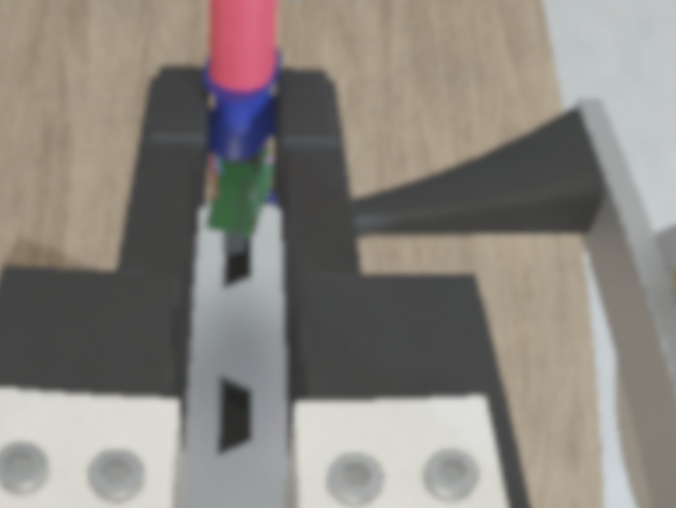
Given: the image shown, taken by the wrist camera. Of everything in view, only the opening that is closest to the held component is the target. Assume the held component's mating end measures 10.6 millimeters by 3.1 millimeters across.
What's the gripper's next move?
Tilt the held component's rear end 8° toward the camera, pivoting on its tip. Roll it 11° counterclockwise, as seen from its rear end. Move the held component 3 mm away from the camera. Then slide it straight in.
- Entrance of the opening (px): (238, 256)
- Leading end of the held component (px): (239, 234)
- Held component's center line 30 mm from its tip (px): (242, 77)
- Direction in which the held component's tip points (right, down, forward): [-0.02, 0.80, 0.60]
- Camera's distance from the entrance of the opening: 13.8 cm
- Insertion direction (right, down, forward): [-0.02, 0.71, 0.70]
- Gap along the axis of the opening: 11 mm
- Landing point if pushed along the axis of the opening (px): (239, 272)
